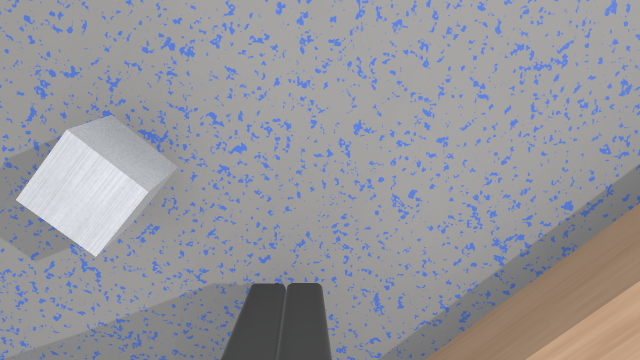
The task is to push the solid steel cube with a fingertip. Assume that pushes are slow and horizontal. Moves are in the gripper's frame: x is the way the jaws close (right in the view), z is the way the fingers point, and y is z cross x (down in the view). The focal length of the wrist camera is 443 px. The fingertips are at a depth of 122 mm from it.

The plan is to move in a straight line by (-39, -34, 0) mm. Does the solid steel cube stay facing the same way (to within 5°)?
Yes.

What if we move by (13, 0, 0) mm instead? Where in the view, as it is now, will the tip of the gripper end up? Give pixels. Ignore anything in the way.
(333, 318)

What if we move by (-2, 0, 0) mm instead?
(279, 318)
